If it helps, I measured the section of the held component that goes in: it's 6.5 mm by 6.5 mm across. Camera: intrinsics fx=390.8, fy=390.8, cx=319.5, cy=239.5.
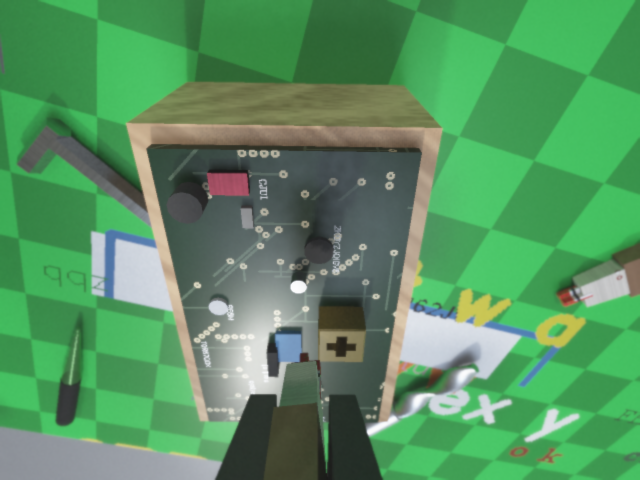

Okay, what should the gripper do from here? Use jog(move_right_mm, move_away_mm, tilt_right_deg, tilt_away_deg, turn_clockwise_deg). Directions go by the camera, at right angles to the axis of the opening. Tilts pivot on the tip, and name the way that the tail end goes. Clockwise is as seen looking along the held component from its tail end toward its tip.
jog(8.4, 5.6, -1, 14, 7)
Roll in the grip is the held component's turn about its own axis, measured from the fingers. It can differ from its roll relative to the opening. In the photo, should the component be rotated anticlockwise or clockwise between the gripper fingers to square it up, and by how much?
It should be rotated 7° clockwise between the fingers.
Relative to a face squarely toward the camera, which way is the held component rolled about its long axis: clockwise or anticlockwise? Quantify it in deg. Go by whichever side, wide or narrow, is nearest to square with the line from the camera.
9 deg anticlockwise
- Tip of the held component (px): (305, 364)
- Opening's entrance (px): (341, 347)
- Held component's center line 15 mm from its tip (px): (303, 414)
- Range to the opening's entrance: 10.1 cm
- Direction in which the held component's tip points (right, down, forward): [-0.01, -0.32, 0.95]
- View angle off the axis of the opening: 48 deg
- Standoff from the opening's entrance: 10.0 mm
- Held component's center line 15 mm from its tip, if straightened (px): (303, 428)
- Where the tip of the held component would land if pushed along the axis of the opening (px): (307, 331)
